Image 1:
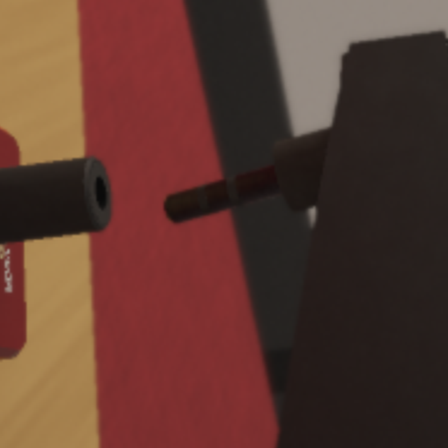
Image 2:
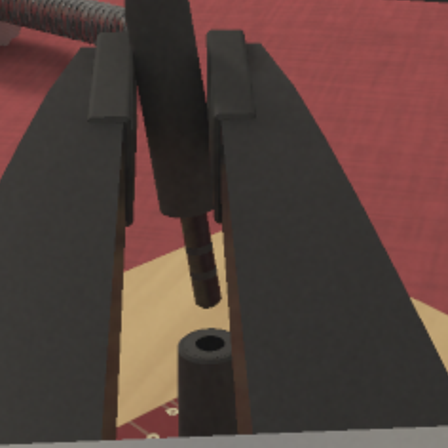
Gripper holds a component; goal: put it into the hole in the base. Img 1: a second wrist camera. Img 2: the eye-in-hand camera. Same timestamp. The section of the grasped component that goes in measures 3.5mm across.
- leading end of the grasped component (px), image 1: x=168, y=210
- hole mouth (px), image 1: x=100, y=193
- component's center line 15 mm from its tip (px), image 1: x=294, y=174
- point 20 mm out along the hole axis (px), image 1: x=270, y=171
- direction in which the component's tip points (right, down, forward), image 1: [-0.95, 0.27, 0.12]
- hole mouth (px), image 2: x=210, y=343
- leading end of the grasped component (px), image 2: x=209, y=303
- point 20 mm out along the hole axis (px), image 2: x=208, y=206
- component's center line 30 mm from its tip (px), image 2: x=170, y=85
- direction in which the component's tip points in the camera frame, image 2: [0.15, 0.96, 0.22]
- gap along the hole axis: 9 mm
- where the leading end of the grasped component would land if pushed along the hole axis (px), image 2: x=209, y=364
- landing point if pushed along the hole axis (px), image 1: x=92, y=220
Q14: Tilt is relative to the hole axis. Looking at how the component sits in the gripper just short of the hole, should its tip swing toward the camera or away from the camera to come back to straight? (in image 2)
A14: Its tip should swing 2° away from the camera.
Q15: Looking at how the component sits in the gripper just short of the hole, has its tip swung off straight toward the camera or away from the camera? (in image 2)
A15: Its tip has swung 2° toward the camera.
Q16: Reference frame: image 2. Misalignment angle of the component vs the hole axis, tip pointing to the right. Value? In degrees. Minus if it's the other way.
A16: 9
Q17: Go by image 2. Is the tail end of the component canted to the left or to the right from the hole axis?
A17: left
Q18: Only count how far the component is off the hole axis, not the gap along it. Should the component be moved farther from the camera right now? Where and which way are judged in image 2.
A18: Yes
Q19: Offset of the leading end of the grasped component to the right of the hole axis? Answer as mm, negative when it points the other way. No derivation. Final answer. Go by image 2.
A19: 0
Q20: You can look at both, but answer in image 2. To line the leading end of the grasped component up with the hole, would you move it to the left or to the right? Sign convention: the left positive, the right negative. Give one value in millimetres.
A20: 0
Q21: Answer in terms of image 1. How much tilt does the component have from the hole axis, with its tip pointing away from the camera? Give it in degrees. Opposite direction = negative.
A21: 4
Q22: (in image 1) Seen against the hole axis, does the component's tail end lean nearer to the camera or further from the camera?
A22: nearer
